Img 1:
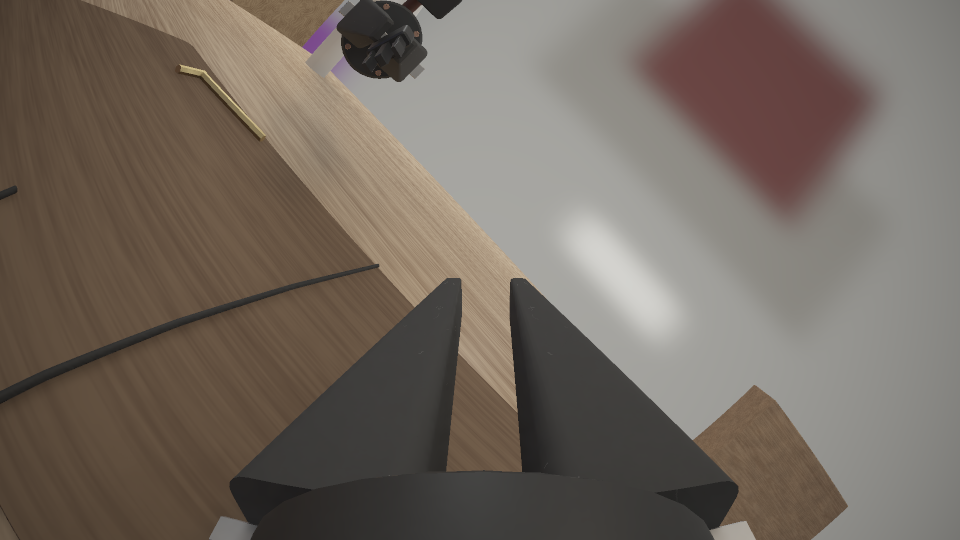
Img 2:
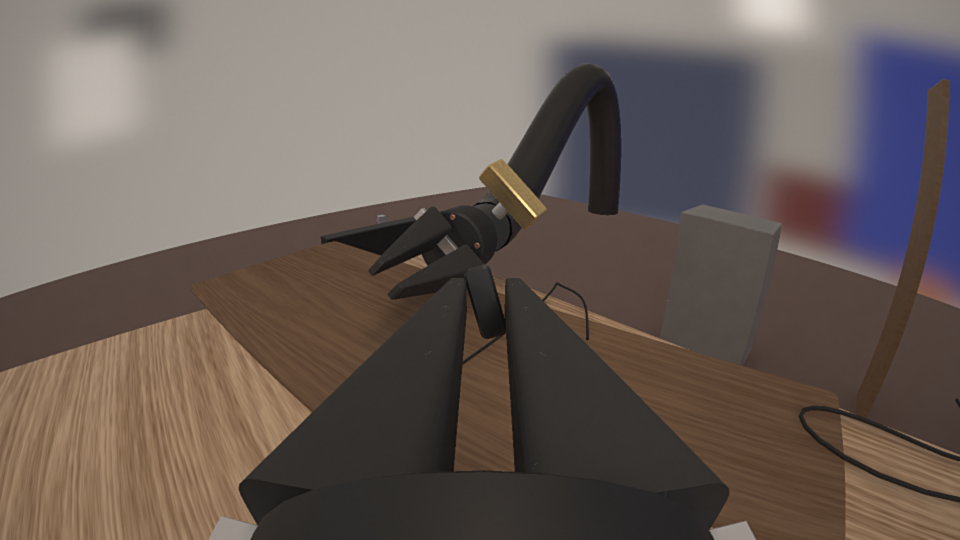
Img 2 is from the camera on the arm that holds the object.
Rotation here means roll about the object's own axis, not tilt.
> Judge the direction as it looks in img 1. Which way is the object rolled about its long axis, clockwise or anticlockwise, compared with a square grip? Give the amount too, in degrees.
Clockwise, 16°

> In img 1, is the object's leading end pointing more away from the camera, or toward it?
Toward

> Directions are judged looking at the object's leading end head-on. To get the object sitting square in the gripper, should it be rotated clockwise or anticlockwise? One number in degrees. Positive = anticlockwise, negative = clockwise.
16
